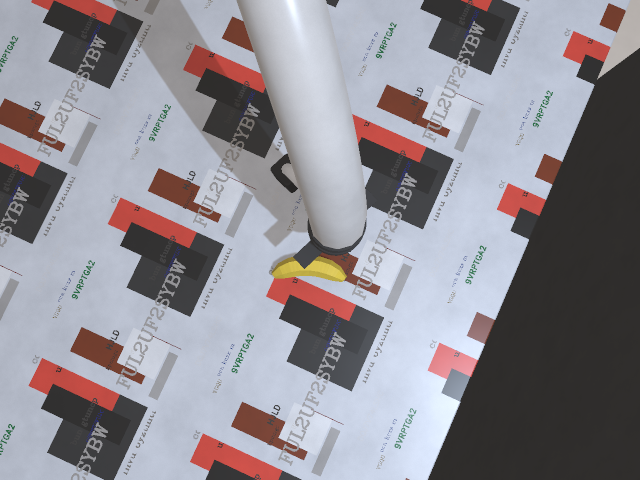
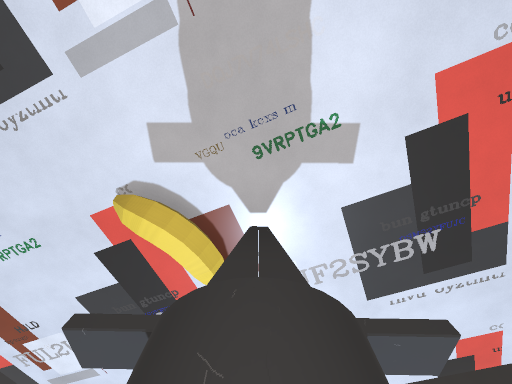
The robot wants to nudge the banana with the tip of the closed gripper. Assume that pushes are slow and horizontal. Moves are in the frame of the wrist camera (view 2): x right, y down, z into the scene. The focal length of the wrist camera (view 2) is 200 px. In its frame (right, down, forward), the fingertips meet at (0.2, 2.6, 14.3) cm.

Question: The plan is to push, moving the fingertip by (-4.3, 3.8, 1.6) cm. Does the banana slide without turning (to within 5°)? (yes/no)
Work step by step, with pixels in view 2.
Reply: The push goes from (258, 229) to (204, 273).
In view 2, it goes mostly left.
The center of mass is at (179, 240).
The push's line passes below the center of mass.
Pushing left, below the center of mass, turns it clockwise.
Answer: no
